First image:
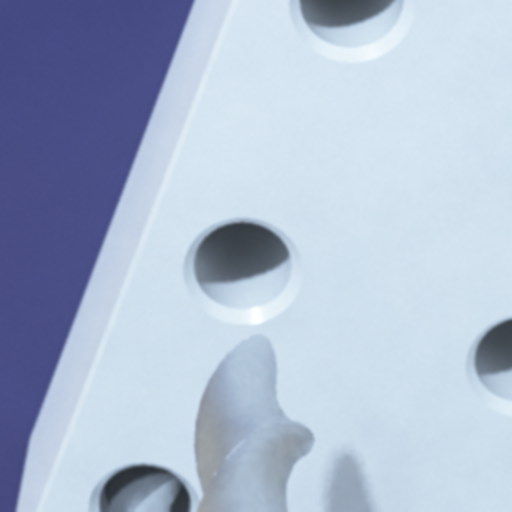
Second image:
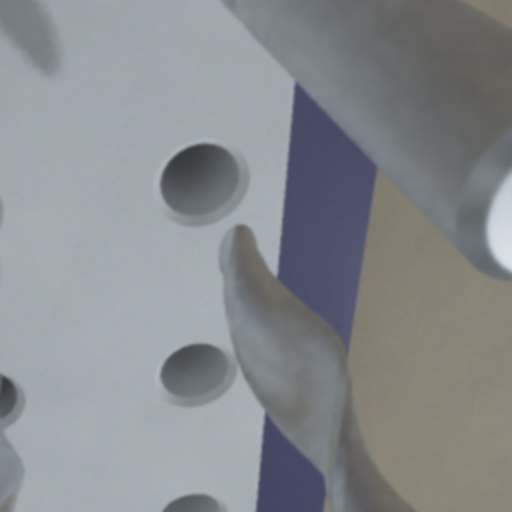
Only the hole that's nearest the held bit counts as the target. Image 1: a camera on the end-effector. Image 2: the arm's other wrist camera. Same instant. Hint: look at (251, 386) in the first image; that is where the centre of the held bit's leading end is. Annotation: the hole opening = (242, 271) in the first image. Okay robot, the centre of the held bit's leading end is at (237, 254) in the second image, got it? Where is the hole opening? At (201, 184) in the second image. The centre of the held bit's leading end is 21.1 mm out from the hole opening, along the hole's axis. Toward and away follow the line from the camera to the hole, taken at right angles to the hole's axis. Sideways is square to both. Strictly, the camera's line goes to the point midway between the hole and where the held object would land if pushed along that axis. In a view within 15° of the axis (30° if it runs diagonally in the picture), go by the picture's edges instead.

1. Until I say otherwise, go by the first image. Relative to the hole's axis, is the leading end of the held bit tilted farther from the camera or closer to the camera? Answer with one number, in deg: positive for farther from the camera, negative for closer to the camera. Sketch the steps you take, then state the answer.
If it were straight, the held bit would be seen about 34° from end-on
It's seen about 18° from end-on
Its rear end leans 34 - 18 = 16° closer to the camera, so its leading end points farther from the camera
=> 16

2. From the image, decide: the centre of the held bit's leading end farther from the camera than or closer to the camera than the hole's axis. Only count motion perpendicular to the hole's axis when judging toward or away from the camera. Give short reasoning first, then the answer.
The first image: leading end at (251, 386), hole at (242, 271)
The second image: leading end at (237, 254), hole at (201, 184)
Let g be the gap along the axis, d the offset away from the first image's camera, and s the offset to the right in the first image
s ≈ 0.5 mm
In the first image it looks 11.7 mm out along the axis: 0.5 g + 0.87 d = 11.7
In the second image it looks 9.7 mm out along the axis: 0.52 g - 0.85 d - 0.07 s = 9.7
Solving: g = 21.0 mm, d = 1.4 mm
=> farther
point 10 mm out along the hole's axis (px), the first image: (244, 317)
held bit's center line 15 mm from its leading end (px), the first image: (254, 438)
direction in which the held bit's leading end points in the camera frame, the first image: [0.07, 0.01, 1.00]
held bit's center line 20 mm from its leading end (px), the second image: (305, 384)
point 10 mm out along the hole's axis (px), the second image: (220, 217)
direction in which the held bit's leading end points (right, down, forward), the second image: [-0.23, -0.74, 0.63]
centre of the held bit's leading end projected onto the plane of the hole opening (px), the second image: (195, 178)
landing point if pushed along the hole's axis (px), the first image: (247, 281)

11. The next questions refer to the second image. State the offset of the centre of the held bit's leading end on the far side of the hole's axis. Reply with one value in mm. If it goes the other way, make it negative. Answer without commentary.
-1.4

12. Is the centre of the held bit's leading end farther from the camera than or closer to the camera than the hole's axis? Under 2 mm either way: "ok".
ok
